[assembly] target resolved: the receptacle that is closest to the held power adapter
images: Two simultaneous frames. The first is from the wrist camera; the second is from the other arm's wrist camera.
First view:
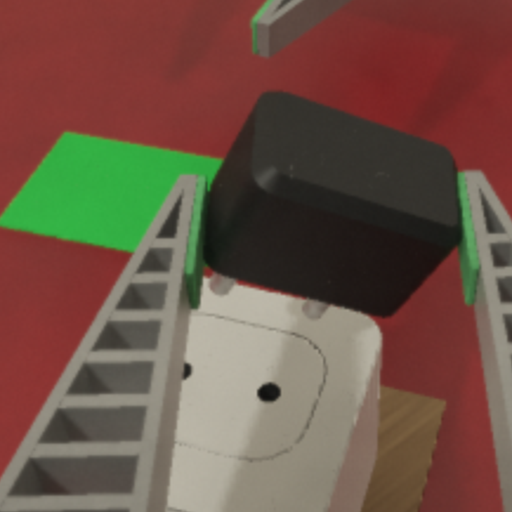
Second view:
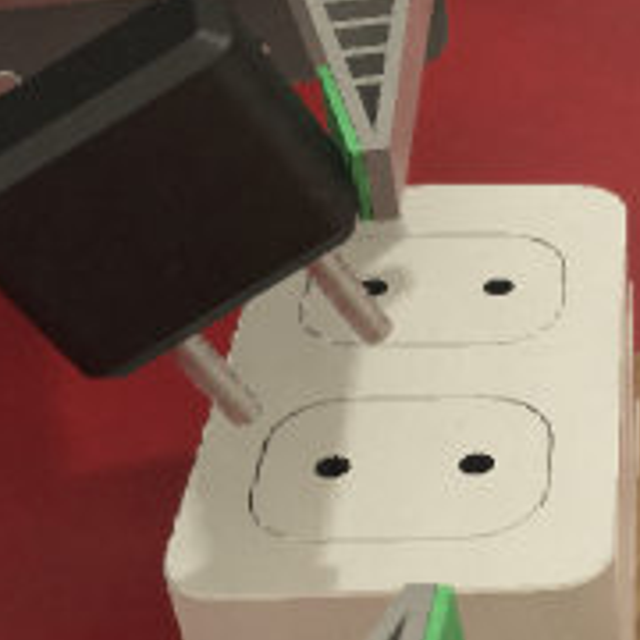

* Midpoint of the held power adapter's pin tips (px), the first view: [265, 299]
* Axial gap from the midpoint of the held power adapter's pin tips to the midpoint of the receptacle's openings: 20.0 mm
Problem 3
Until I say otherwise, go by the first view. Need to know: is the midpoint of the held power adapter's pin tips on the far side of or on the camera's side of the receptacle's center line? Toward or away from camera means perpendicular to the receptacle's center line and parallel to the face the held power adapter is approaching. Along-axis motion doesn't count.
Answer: Far side
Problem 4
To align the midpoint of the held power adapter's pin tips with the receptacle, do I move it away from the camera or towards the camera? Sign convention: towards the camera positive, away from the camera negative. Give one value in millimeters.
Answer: +2.9
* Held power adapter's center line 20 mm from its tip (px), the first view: [307, 241]
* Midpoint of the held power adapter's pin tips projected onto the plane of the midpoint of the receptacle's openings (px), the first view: [271, 363]
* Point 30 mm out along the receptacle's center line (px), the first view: [210, 282]
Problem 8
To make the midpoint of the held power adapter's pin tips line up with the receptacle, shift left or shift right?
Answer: Left
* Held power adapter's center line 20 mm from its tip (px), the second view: [211, 254]
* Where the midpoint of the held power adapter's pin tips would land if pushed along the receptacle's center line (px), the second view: [341, 498]
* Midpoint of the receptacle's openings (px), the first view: [224, 381]
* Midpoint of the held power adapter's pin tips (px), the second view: [315, 375]
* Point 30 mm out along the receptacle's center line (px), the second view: [371, 277]
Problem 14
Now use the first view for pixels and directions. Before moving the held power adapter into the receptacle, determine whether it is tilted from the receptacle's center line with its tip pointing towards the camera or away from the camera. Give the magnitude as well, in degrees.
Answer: 11° away
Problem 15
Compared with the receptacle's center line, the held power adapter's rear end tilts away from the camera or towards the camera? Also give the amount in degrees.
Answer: 11° towards
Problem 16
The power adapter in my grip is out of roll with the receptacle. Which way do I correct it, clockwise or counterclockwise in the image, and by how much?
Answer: Clockwise, by 17°.
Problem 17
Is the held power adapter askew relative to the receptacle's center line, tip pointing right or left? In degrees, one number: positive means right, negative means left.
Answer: -24
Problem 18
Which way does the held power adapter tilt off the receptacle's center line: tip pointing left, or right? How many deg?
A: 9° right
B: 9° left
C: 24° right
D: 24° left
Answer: D
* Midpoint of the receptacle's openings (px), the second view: [405, 465]
